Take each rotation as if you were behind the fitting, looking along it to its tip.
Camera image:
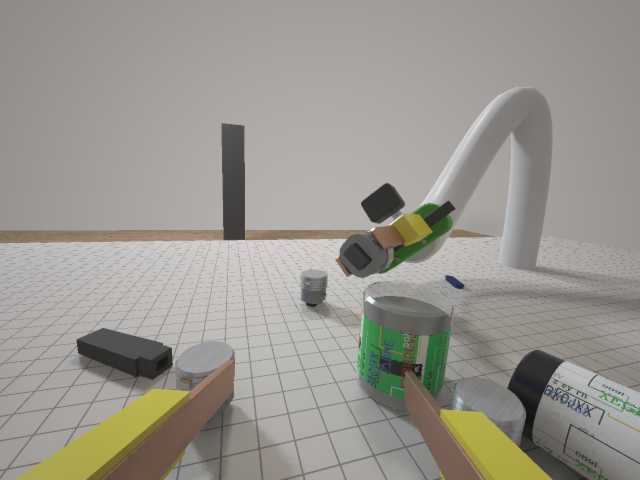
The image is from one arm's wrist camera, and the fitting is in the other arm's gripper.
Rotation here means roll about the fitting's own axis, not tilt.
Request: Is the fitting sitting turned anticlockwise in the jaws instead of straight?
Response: No
